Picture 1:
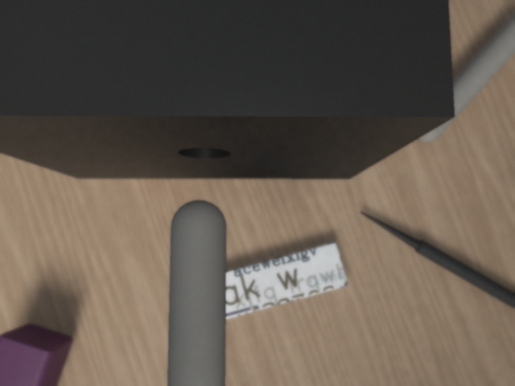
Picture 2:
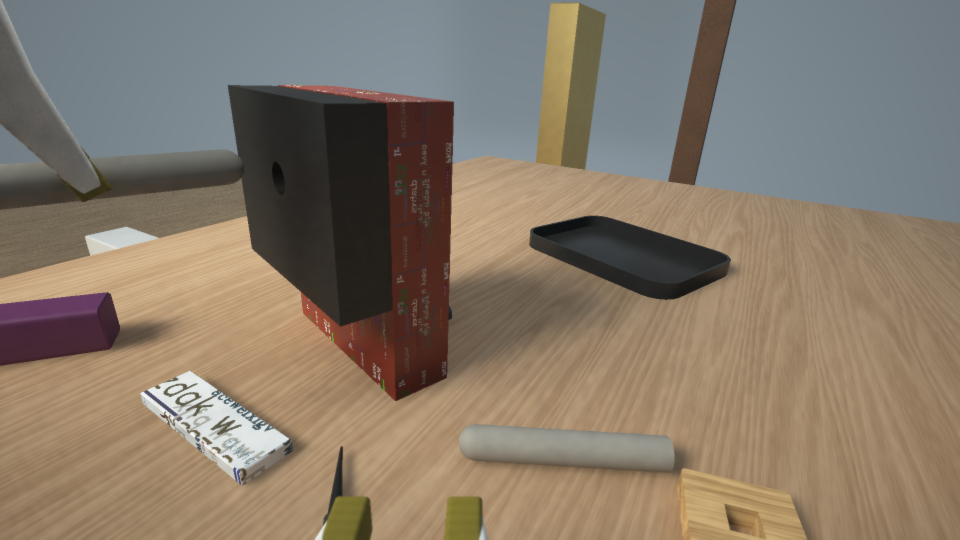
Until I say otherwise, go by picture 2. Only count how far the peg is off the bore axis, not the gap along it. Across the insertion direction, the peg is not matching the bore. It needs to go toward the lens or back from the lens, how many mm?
Back from the lens, 1.0 mm.

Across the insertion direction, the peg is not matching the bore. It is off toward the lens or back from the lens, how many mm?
Toward the lens, 1.0 mm.

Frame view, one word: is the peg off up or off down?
up

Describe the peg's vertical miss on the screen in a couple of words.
Too far up

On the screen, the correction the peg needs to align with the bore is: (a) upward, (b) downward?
(b) downward
